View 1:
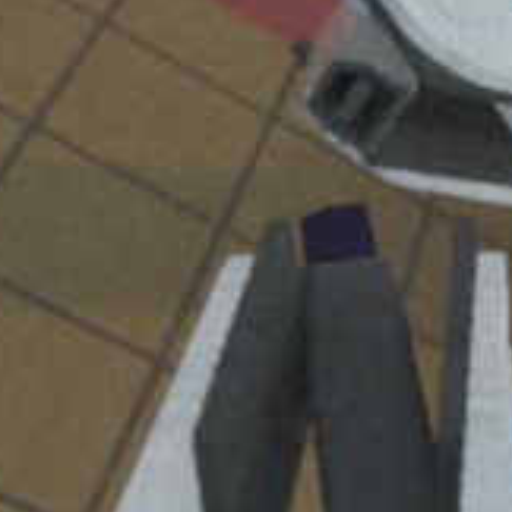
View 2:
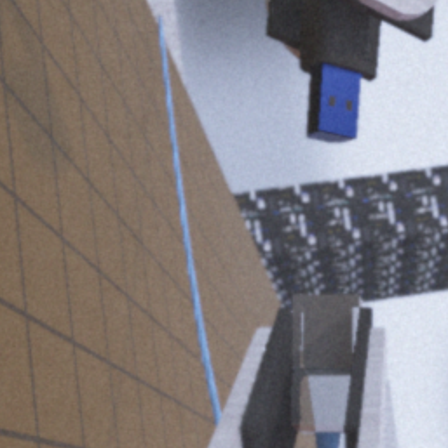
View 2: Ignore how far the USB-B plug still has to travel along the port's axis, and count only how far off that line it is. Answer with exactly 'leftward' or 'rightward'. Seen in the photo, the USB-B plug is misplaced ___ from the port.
leftward
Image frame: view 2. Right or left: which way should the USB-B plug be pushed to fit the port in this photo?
It should be pushed to the right.
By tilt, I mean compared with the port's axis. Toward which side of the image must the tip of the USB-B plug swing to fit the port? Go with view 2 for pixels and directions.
Right
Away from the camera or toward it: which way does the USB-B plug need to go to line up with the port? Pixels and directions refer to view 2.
away
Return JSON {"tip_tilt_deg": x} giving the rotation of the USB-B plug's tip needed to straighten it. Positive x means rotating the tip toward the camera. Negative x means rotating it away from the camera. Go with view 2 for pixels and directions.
{"tip_tilt_deg": 11.5}
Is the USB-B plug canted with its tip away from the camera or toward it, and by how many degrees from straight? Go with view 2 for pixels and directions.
Tip away from the camera, 11.5°
